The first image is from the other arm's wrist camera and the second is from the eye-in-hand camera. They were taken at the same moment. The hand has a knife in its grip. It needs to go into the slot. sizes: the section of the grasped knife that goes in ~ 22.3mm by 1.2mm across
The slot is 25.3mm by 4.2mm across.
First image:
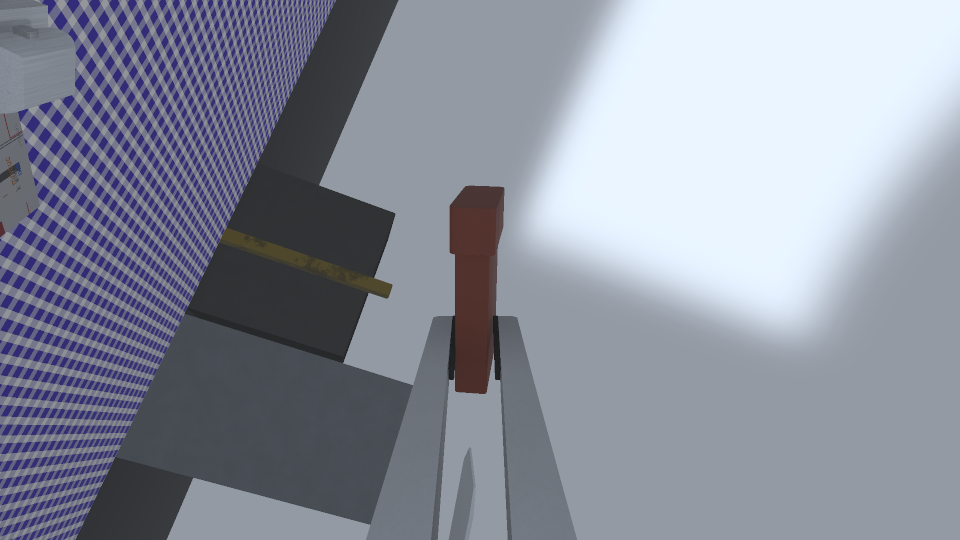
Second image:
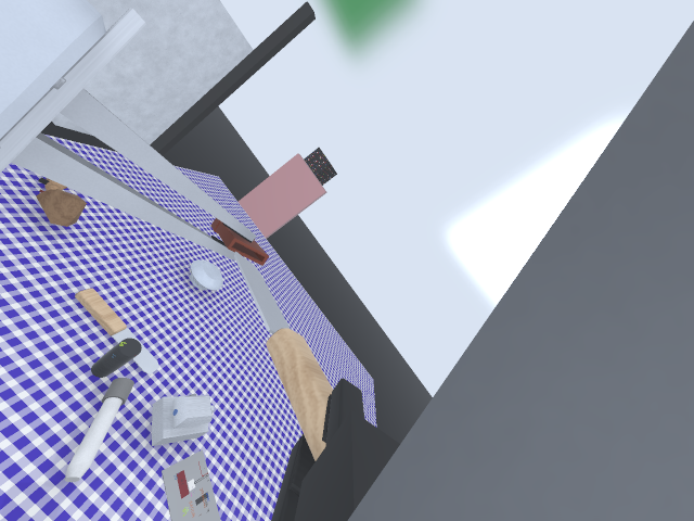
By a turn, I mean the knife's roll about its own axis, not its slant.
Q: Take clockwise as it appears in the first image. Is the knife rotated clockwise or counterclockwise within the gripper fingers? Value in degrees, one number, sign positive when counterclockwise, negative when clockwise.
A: 12

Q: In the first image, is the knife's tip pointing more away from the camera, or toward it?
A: toward

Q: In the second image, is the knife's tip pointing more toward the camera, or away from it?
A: away

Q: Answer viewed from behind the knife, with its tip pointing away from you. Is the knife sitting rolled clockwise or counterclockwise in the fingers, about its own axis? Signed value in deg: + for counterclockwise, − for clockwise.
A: -12

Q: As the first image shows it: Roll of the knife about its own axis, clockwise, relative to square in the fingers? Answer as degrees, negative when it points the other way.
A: -12
